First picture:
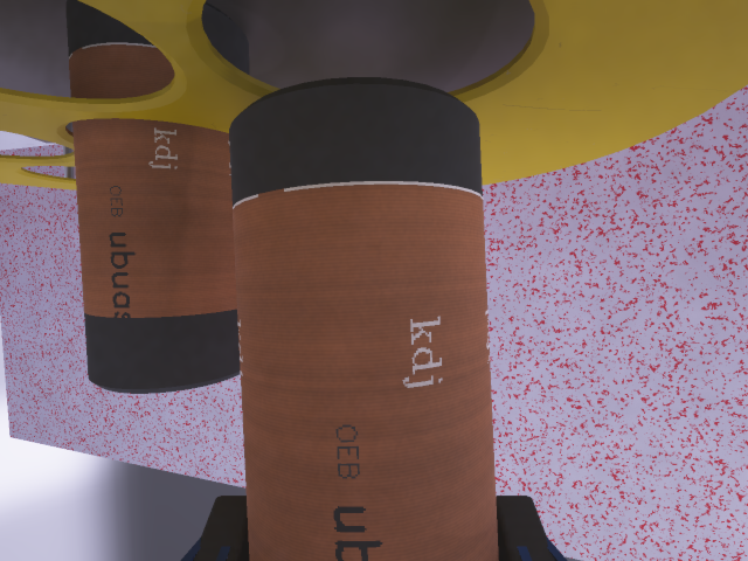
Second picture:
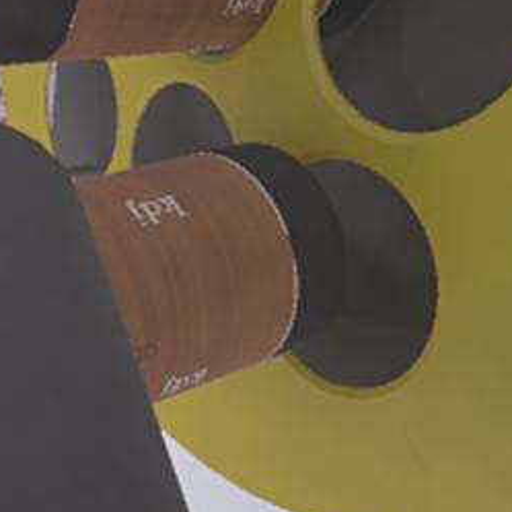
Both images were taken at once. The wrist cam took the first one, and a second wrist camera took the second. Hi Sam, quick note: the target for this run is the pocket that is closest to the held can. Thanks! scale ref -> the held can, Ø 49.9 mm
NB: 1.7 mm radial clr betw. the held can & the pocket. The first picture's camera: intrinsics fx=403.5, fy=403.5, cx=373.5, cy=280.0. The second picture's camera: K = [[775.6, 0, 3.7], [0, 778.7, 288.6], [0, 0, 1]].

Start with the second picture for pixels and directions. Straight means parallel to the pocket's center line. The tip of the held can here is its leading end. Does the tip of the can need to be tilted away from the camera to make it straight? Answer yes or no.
no
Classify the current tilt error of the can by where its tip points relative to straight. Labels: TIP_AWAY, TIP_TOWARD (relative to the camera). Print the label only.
TIP_AWAY
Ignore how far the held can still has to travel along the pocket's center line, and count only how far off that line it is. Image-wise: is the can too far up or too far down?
Too far up
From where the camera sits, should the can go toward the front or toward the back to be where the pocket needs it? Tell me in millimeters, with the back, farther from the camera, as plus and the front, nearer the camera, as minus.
-9.7 mm
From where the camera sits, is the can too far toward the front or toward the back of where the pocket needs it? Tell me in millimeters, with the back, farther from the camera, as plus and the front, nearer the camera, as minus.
+9.7 mm
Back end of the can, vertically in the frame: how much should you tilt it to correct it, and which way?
5°, up
